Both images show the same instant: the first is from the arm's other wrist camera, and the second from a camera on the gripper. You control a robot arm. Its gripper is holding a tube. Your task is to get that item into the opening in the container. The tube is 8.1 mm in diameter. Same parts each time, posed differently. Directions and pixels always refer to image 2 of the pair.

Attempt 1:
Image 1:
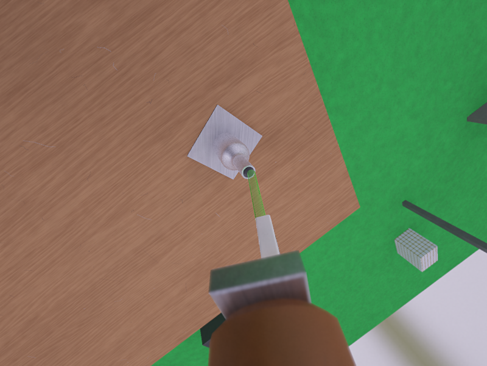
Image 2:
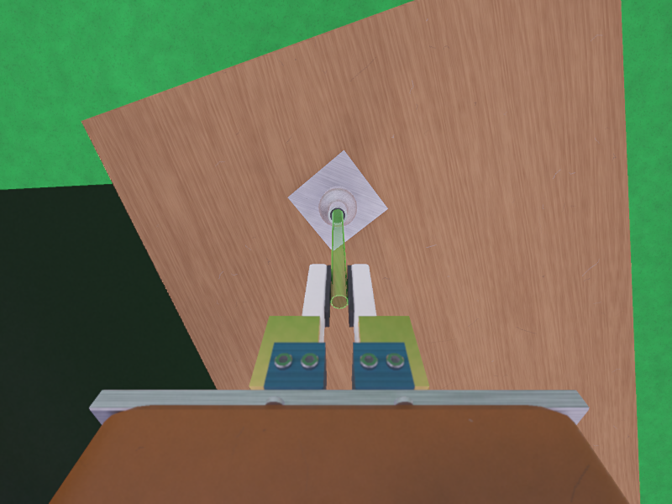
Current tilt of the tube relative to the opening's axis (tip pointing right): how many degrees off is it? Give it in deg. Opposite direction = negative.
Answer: -1
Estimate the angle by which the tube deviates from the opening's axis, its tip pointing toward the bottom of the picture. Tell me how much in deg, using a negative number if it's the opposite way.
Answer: -15
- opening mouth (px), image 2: [337, 215]
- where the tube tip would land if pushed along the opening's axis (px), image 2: [337, 213]
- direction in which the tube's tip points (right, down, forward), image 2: [-0.01, -0.51, 0.86]

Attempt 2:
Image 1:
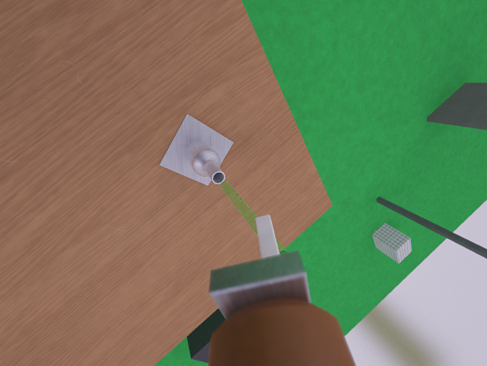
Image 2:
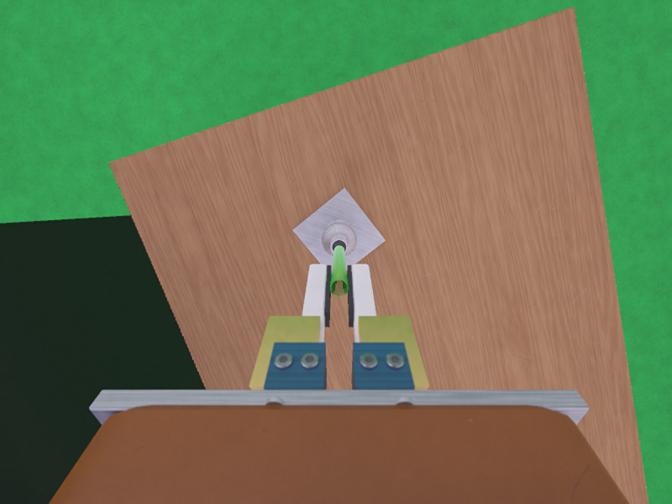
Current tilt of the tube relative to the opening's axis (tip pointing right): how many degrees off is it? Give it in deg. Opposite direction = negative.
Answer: 0
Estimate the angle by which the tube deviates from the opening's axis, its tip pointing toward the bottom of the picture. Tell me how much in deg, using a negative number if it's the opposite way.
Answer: 0
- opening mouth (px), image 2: [339, 247]
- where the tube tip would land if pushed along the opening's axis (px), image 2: [339, 247]
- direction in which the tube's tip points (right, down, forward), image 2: [0.00, -0.17, 0.99]

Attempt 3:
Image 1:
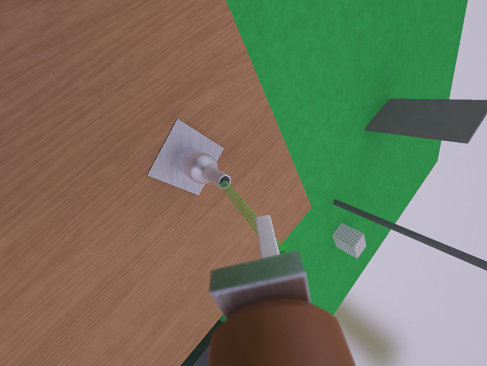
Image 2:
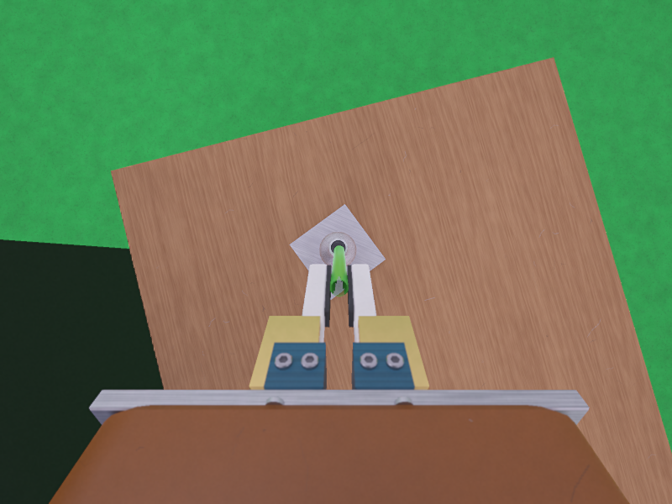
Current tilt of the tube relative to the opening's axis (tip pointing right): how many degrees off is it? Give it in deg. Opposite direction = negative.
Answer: 1
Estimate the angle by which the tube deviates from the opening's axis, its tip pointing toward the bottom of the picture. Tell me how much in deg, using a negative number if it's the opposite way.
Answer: -12
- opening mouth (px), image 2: [338, 247]
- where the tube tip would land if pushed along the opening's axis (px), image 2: [339, 250]
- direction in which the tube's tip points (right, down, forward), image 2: [0.00, -0.17, 0.99]
